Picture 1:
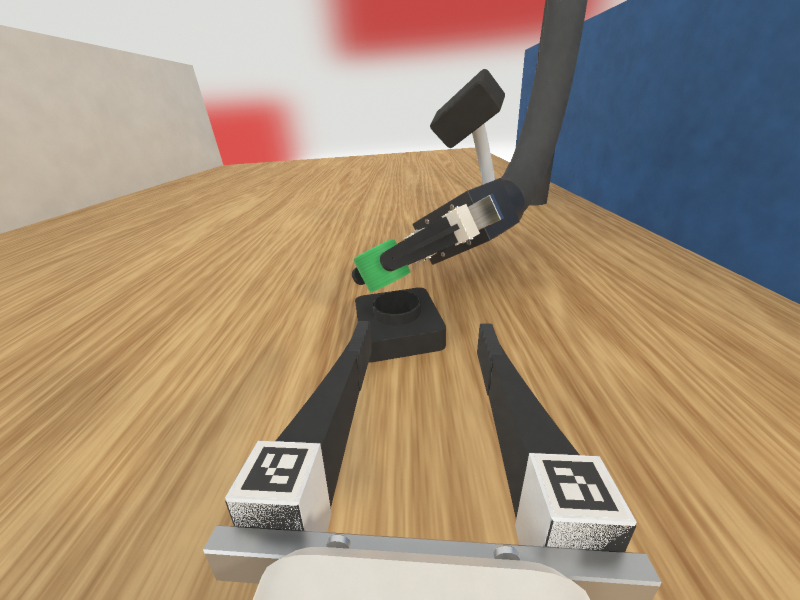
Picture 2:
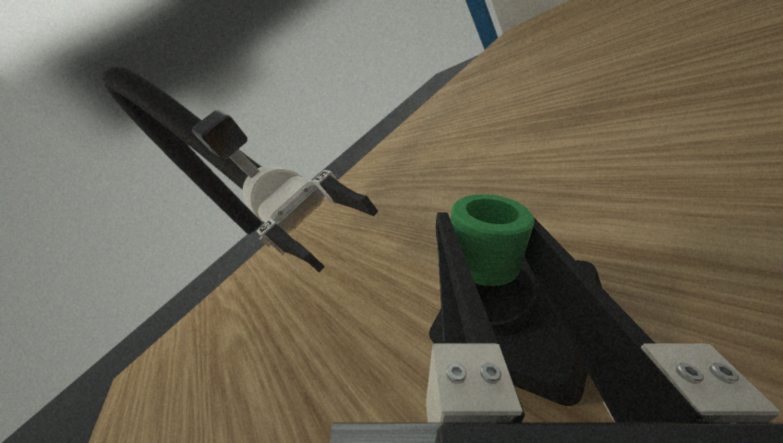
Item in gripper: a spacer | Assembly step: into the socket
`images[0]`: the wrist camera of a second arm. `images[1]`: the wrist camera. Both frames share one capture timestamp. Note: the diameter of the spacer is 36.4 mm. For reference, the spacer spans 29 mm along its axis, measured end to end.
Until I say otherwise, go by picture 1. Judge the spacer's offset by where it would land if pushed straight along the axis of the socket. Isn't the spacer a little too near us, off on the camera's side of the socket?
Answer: Yes

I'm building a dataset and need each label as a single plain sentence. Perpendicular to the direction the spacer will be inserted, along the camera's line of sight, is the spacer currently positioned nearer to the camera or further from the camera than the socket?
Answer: It is positioned nearer to the camera.

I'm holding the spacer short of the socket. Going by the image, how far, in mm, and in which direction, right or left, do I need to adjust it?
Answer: 3.6 mm, right

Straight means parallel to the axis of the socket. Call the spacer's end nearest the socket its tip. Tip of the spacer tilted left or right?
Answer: Right

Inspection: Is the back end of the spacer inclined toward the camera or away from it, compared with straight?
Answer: The back end is inclined 23° away from the camera.
